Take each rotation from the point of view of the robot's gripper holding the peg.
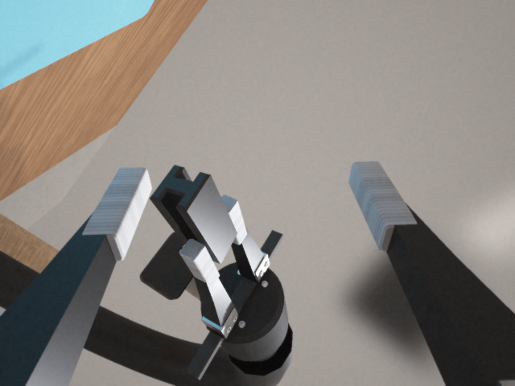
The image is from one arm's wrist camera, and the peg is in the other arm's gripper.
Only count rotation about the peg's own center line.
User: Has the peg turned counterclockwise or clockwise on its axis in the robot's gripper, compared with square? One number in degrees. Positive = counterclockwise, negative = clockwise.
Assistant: -4
